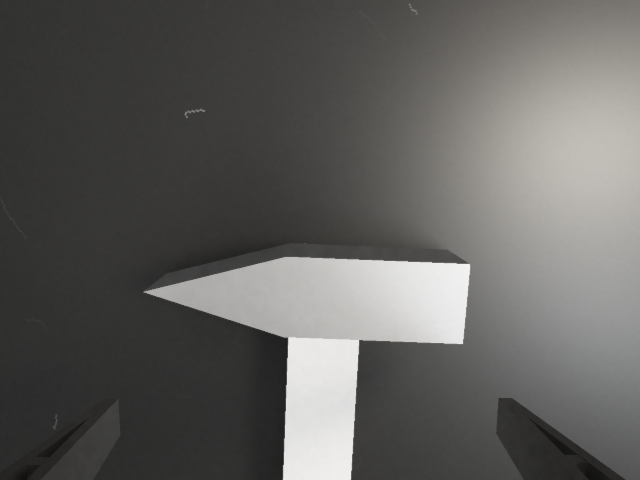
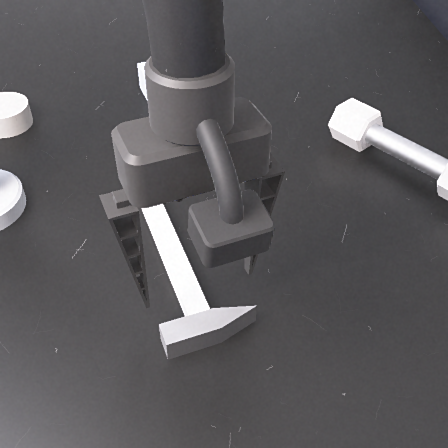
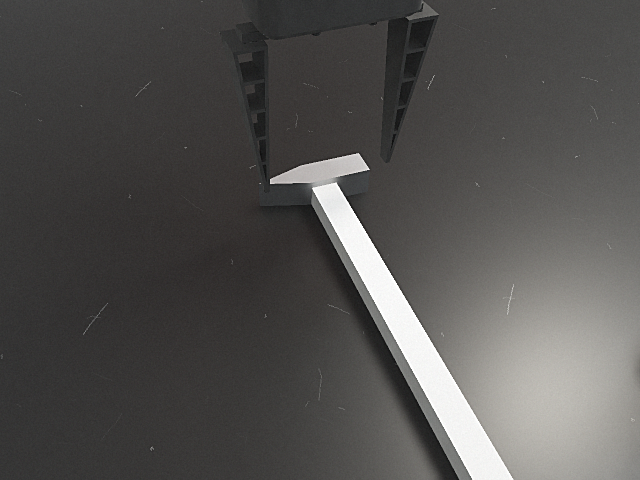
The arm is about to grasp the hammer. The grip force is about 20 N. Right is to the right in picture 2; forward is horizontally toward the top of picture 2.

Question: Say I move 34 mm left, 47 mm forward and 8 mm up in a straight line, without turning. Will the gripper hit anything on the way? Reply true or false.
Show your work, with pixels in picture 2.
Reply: Path of the gripper's tip: (198, 286) to (161, 238)
Height above the table: 37 mm to 45 mm
Nothing is in the way.
Answer: false
